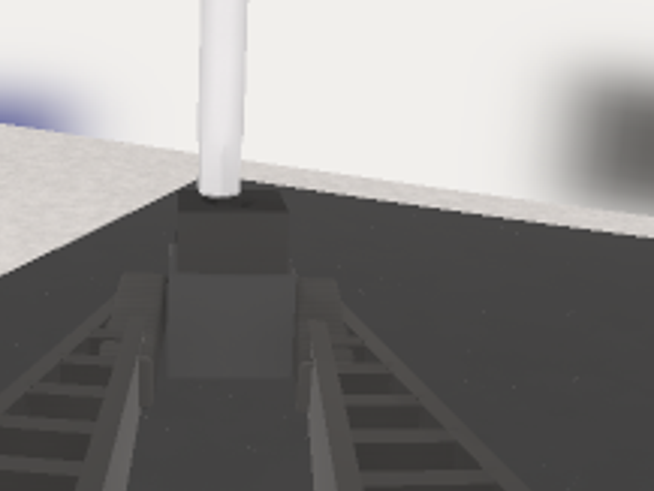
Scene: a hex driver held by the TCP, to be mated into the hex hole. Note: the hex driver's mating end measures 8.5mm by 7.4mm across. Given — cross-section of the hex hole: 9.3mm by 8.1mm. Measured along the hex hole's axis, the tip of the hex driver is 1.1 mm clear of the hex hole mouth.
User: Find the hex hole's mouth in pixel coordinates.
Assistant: (230, 200)
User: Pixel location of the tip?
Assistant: (218, 192)
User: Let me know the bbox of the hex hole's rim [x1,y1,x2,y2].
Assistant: [207, 196, 254, 206]
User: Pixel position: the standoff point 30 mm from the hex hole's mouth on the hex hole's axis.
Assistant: (234, 38)
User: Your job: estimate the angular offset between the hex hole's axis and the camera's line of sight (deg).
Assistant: 77
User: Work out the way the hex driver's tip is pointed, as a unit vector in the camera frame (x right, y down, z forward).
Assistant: [-0.02, 0.98, 0.17]
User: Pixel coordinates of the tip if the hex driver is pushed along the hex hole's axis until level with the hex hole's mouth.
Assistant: (218, 198)
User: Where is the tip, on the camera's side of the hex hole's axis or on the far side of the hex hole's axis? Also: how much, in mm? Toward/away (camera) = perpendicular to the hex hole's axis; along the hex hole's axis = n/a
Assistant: Can't tell exactly from this view: somewhere between 0.0 mm and 10.0 mm to the far side. A closer look or another angle would help.
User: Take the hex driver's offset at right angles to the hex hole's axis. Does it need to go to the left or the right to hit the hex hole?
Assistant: right
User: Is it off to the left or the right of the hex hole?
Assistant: left
